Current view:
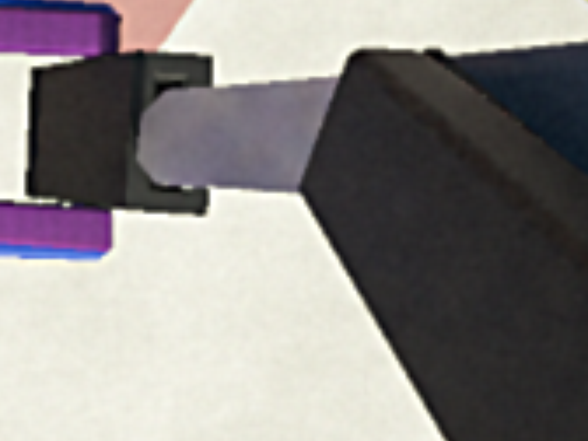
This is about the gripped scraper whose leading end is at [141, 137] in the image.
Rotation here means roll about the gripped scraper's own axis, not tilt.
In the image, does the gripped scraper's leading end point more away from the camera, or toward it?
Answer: away
